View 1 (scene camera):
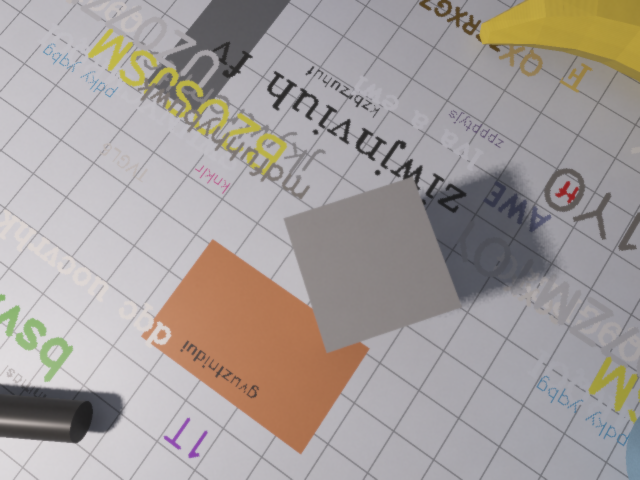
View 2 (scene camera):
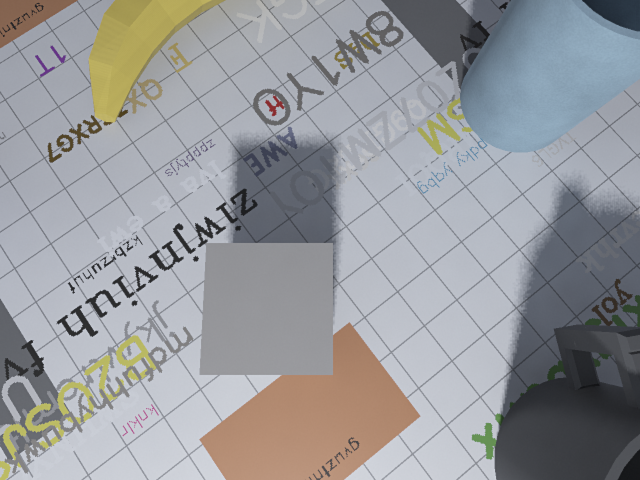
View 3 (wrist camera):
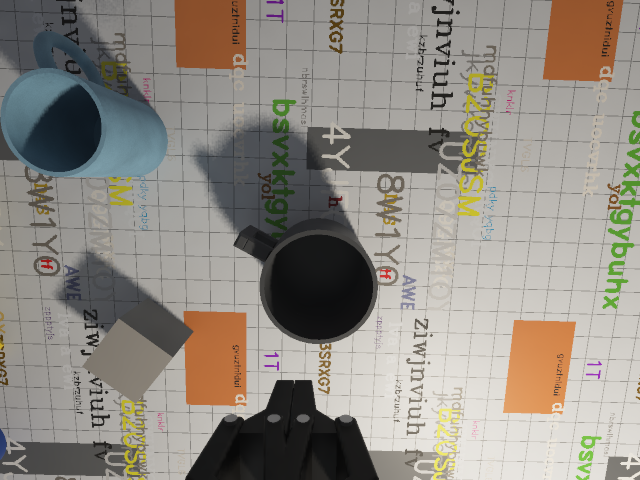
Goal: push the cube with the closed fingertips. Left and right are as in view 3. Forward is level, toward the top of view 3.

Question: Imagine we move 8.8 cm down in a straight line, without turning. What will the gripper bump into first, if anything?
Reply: Nothing
